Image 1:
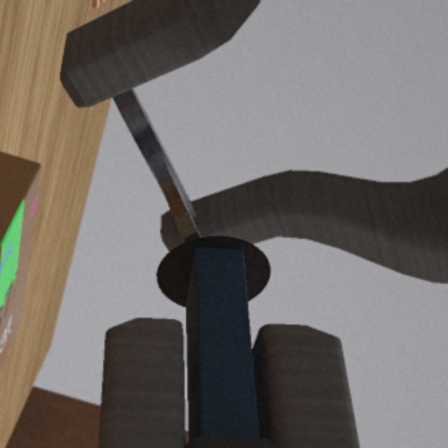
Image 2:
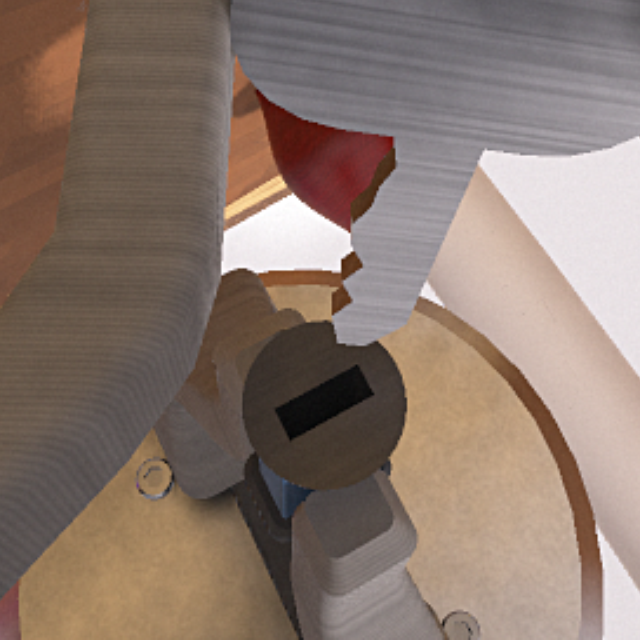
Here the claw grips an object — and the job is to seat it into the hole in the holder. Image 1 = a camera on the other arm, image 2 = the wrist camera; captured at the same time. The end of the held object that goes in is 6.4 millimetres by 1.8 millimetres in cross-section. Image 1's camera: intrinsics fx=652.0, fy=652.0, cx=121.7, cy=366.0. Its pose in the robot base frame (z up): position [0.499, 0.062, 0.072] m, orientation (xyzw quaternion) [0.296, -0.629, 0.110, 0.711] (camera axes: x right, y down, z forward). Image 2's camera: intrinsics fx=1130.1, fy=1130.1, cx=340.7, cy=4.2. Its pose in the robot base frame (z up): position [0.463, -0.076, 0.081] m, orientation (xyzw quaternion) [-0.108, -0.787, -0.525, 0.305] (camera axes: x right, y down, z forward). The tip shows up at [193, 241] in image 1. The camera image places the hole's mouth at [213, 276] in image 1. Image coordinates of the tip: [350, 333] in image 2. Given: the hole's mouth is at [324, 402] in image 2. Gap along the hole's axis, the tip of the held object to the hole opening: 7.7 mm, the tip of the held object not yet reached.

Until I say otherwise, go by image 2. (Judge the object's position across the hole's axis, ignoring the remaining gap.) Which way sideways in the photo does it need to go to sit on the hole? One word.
left
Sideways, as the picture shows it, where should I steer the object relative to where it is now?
Further left
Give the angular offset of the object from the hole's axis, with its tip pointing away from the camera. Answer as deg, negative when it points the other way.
-18
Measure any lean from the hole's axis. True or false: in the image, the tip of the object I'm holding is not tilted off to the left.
False
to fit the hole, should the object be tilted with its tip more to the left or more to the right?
right
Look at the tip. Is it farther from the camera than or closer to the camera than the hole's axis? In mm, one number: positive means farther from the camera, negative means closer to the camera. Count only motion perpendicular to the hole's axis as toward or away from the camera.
2.9
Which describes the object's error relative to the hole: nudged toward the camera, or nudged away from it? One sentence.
It's nudged away from the camera.
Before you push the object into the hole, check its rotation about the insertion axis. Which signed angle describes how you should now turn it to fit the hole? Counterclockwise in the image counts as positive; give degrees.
+29°
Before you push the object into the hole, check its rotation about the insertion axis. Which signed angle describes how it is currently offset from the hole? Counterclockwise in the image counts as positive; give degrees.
-29°
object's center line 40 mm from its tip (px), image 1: [141, 123]
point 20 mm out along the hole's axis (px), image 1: [206, 155]
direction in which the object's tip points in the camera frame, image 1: [0.13, 0.63, -0.76]
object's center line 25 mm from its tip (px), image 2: [451, 80]
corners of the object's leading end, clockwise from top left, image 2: [337, 320], [363, 323], [364, 346], [337, 343]
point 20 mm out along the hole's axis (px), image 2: [333, 313]
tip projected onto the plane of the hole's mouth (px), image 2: [346, 365]
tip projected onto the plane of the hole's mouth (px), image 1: [194, 291]
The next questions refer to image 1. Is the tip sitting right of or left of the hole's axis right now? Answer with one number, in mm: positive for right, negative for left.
-2.0
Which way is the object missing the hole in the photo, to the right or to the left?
It's missing it to the left.
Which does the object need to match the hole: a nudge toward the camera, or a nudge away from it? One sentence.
It needs a nudge toward the camera.
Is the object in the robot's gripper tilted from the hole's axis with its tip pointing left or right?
right
